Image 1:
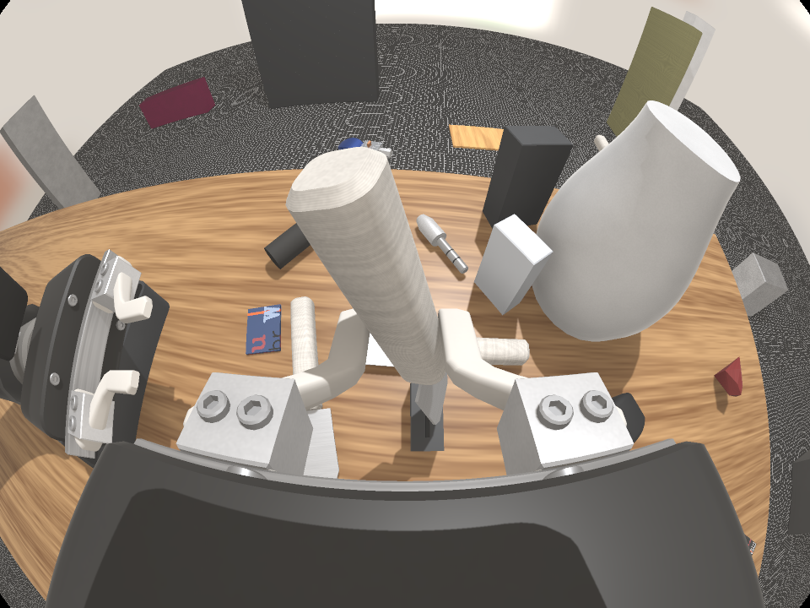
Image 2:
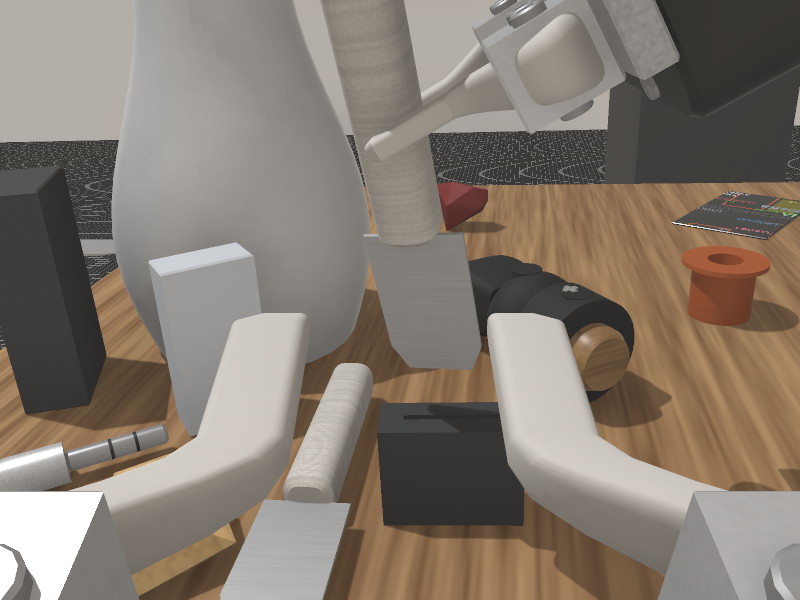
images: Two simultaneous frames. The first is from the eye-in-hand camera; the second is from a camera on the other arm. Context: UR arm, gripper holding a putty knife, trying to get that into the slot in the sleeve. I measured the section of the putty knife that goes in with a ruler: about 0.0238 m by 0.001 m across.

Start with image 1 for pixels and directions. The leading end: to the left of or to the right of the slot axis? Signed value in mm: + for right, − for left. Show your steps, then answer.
Leading end at (443, 401), slot at (427, 410)
Gap along the axis ≈ 11.2 mm
Pushed straight in, it lands at (440, 405)
Its miss has a component of 13.2 px right
Scale that way ≈ 2.17 px/mm
Offset = 13.2 / 2.17 = 6.1 mm
Answer: 6.1
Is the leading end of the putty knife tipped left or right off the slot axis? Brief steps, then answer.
Leading end at (443, 401)
50 mm back along its center line: (419, 354)
If it were straight, that would be at (464, 373)
The difference has a component of 43.1 px left
At about 3.56 px/mm, that's 43.1 / 3.56 = 12.1 mm
Its tail end leans asin(12.1 / 50) = 14° that way, so its leading end points right
Answer: right
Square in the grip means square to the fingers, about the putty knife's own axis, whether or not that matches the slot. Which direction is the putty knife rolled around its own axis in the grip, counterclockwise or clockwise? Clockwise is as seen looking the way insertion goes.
clockwise
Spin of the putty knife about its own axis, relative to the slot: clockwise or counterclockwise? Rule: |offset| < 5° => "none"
clockwise
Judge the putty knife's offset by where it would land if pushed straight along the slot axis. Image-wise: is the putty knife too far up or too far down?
Too far up
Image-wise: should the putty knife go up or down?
Down
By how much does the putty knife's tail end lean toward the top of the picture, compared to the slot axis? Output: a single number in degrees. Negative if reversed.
7
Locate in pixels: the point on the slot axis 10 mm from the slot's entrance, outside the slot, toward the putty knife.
(428, 408)
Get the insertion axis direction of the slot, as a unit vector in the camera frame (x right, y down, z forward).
[0.00, 0.46, 0.89]
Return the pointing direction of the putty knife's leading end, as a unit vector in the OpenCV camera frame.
[0.24, 0.55, 0.80]
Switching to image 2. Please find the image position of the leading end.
(440, 368)
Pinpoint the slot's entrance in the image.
(450, 416)
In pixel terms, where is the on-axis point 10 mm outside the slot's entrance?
(449, 383)
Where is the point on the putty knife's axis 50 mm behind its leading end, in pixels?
(405, 203)
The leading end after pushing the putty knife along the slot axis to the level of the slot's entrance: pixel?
(441, 404)
